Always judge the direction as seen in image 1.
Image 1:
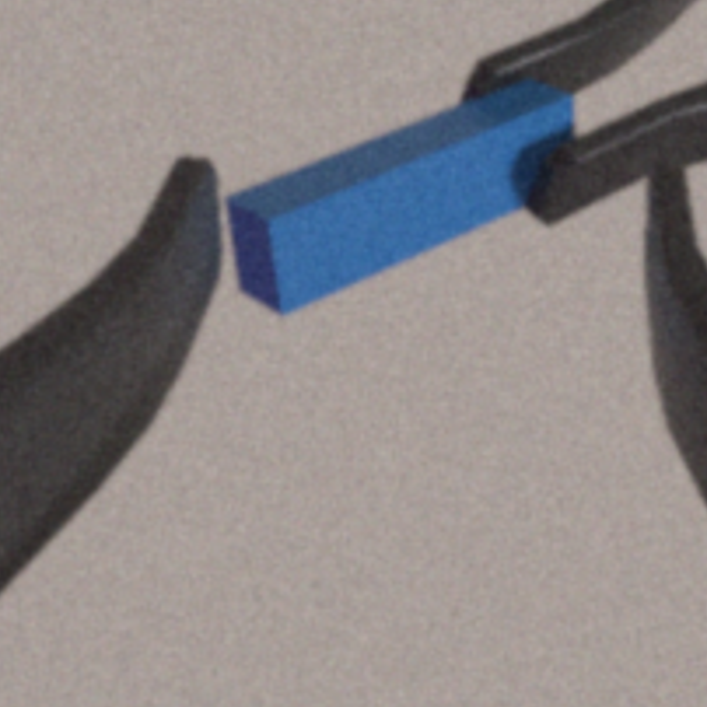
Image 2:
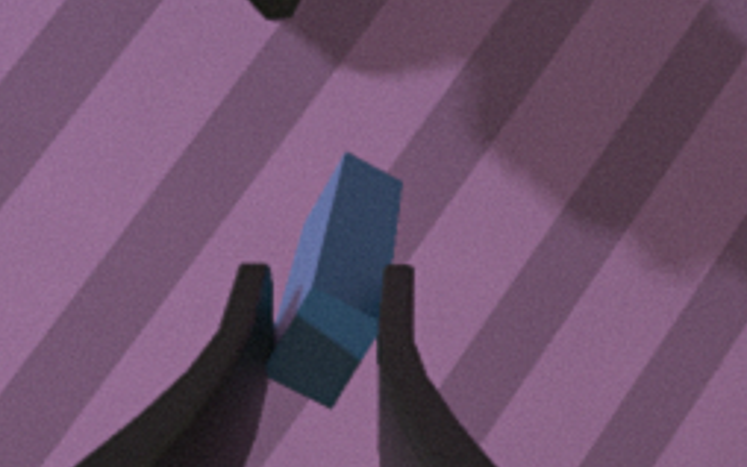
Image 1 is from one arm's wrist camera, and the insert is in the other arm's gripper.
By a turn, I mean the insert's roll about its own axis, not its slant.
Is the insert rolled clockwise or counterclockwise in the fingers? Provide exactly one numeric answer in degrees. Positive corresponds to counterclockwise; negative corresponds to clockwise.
29
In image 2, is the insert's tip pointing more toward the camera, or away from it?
away
